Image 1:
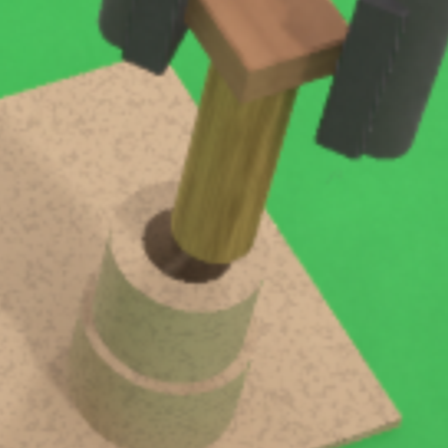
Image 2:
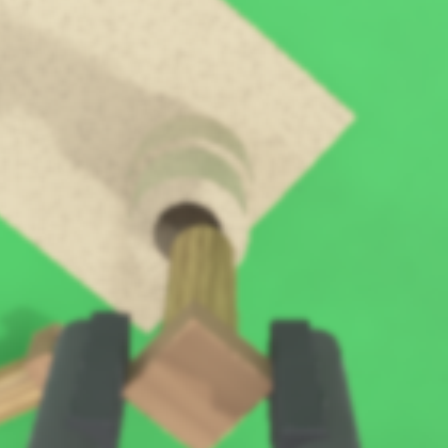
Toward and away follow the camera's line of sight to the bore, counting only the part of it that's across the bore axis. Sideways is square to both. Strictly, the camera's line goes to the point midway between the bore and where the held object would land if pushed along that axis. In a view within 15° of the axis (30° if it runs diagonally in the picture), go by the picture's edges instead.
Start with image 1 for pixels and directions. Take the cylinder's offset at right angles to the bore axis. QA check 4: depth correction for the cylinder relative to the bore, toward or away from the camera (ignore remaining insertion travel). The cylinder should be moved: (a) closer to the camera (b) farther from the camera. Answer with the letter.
b
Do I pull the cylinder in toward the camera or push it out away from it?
Push it out away from the camera, 1.8 mm.
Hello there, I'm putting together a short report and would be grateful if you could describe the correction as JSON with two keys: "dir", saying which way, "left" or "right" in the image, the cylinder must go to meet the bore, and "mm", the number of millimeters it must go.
{"dir": "left", "mm": 3.0}
